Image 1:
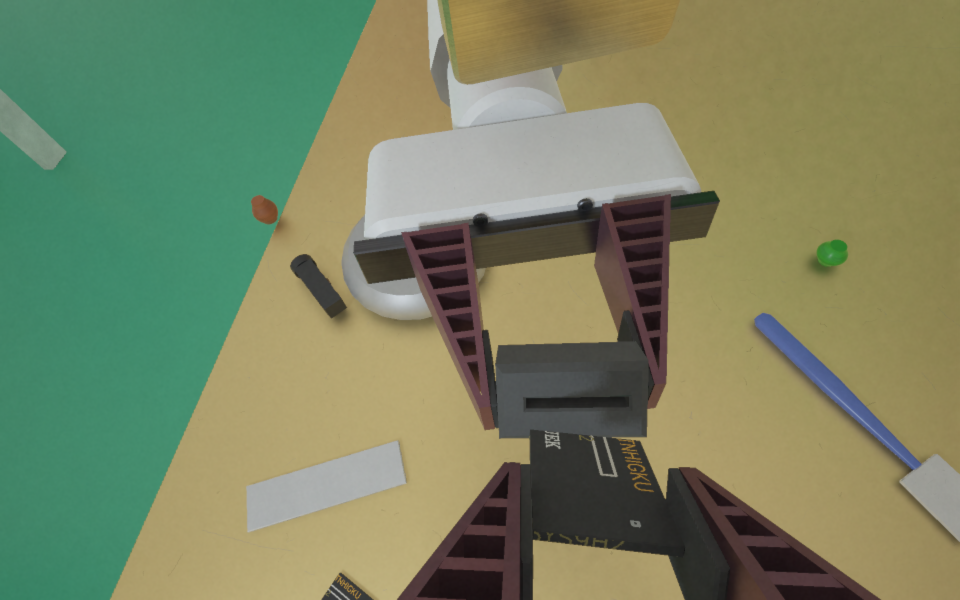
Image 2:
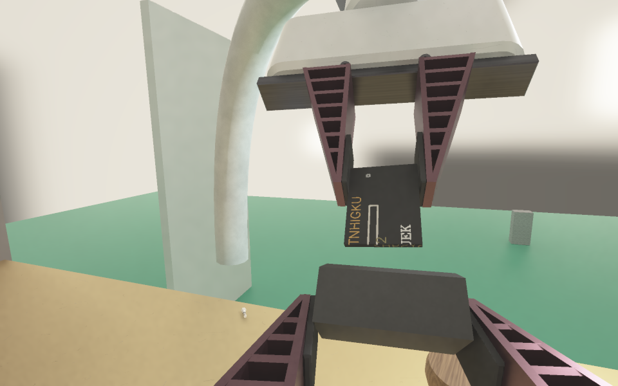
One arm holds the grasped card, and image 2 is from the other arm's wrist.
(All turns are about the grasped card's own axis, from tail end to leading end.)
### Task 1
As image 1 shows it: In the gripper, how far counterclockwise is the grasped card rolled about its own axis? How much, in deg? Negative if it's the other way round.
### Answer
-5
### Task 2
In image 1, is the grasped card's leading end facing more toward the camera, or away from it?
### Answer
Away
